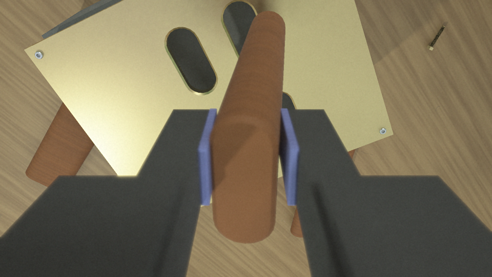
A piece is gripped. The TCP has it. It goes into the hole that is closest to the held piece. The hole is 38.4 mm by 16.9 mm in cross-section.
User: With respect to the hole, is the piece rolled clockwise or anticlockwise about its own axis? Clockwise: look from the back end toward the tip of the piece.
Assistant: clockwise
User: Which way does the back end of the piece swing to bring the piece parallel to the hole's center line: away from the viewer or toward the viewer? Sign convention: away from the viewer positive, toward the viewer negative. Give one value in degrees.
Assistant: +2
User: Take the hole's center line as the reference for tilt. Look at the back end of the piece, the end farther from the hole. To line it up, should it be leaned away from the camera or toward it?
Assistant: Away
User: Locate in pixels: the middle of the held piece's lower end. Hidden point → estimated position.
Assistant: (267, 51)
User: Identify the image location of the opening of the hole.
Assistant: (247, 37)
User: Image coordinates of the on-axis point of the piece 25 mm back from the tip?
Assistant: (264, 69)
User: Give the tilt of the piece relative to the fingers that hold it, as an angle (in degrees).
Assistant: 9
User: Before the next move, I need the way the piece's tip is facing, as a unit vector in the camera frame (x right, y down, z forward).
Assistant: [0.10, -0.49, 0.86]
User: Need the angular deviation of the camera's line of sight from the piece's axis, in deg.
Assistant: 17
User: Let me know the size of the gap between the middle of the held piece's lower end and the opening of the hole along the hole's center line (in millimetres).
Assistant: 26.4
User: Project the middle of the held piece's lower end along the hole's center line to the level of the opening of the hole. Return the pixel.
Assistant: (264, 35)
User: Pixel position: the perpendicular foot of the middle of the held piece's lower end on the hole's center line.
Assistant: (249, 53)
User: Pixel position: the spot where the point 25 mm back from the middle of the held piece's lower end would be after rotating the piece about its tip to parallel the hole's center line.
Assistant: (272, 69)
